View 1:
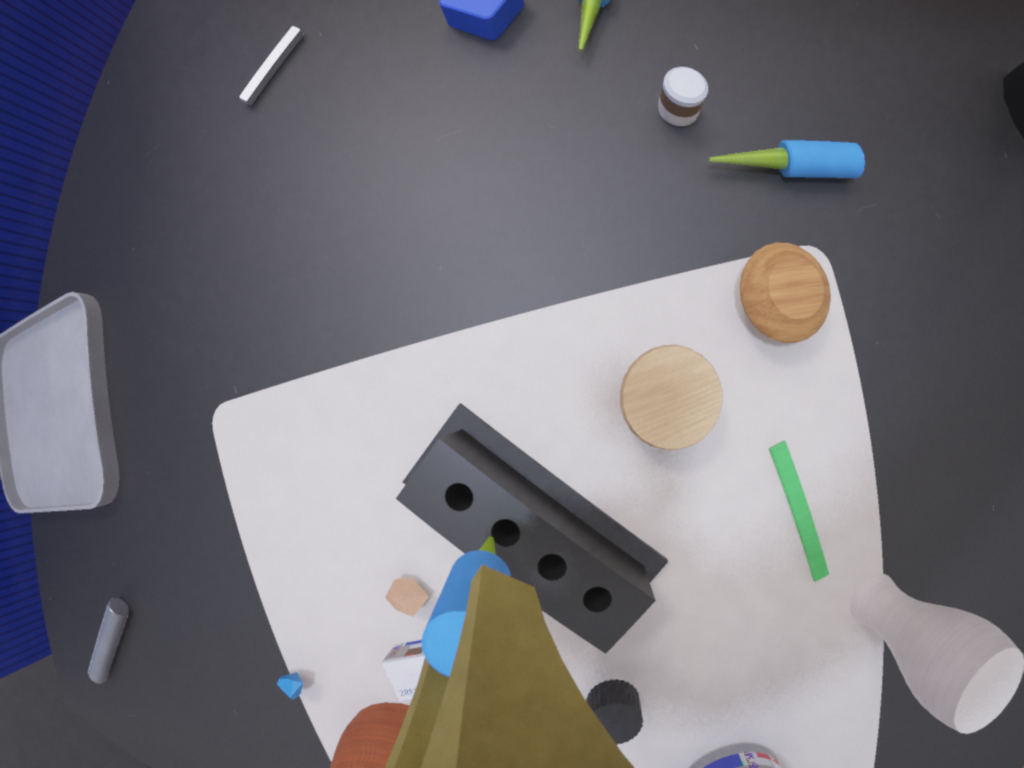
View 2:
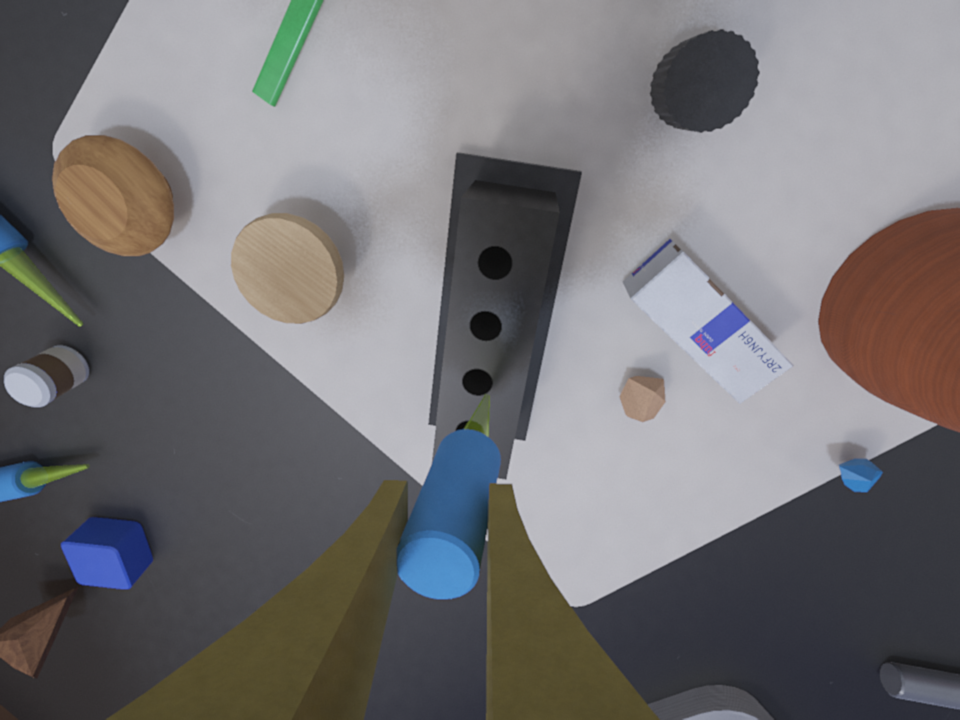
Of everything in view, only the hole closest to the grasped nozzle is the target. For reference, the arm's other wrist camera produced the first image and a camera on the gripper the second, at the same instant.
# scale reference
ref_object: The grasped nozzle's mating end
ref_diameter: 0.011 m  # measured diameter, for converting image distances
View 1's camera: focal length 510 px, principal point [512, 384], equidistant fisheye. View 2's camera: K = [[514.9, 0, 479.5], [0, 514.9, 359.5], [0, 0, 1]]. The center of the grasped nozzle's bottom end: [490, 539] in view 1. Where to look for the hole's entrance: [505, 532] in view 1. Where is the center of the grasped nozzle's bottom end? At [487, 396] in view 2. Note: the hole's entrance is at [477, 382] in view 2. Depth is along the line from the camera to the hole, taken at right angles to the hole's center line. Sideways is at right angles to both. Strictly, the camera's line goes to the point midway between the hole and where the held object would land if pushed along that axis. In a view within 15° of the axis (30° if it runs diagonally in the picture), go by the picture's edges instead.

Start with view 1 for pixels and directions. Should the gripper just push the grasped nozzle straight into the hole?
Not yet. Swing the grasped nozzle's back end 5° left and 2° to the far side, pivoting on its tip. Move the grasped nozzle 3.9 mm right and 3.8 mm to the near side. Then slide it straight in.
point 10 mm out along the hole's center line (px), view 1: [501, 540]
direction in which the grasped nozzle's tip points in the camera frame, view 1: [0.04, 0.00, 1.00]
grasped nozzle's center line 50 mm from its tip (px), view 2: [463, 475]
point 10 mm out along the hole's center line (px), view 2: [474, 396]
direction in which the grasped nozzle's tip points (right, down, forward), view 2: [0.14, -0.37, 0.92]
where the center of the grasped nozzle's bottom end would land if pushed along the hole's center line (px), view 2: [488, 391]
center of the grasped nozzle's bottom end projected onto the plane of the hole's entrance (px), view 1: [492, 536]
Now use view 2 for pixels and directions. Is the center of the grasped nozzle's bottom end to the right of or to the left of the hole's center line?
right
